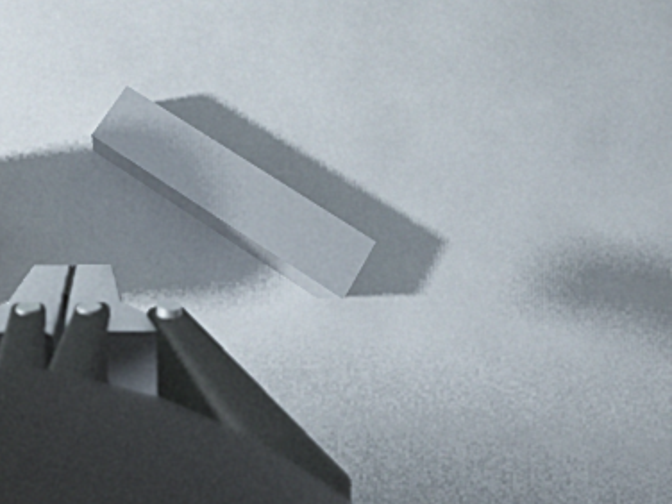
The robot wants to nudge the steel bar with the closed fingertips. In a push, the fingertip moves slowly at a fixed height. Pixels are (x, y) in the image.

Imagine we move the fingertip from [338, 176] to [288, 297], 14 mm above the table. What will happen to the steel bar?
It slides, and turns clockwise by about 40° (seen from above).
